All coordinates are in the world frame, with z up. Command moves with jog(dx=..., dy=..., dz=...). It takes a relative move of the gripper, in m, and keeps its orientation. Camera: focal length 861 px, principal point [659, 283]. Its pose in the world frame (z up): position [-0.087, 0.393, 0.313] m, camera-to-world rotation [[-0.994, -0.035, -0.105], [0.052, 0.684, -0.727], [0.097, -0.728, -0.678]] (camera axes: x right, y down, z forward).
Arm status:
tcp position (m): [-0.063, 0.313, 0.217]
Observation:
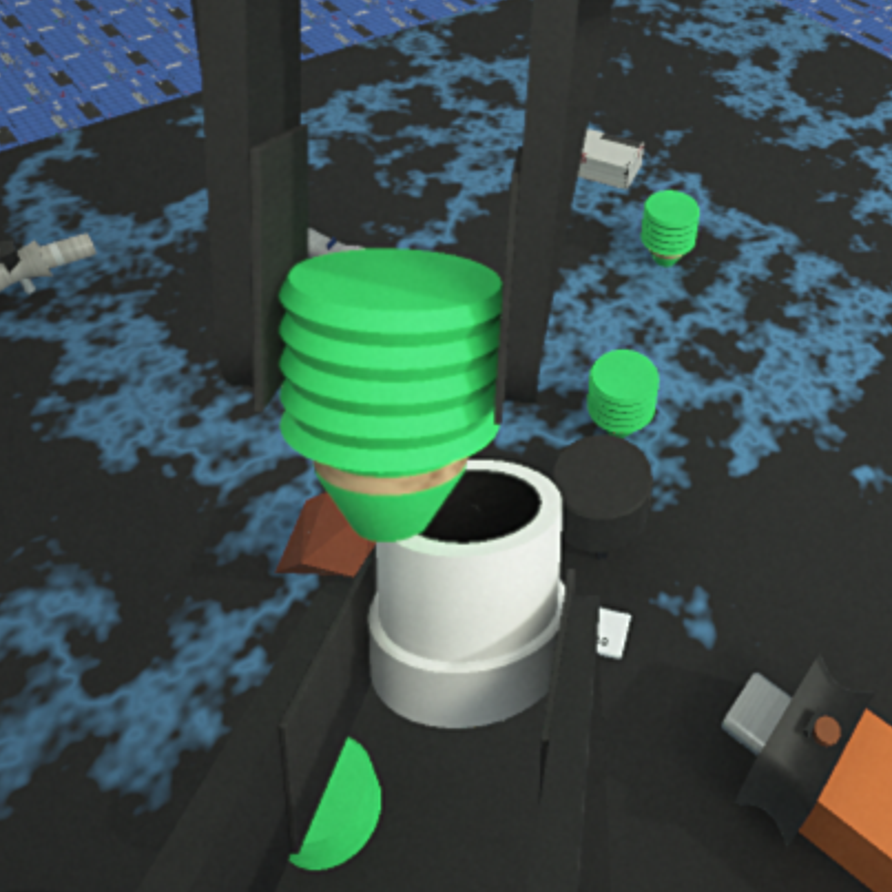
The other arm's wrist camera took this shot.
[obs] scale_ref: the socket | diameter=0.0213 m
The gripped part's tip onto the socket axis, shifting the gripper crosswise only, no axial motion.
jog(dx=-0.011, dy=-0.005, dz=-0.003)
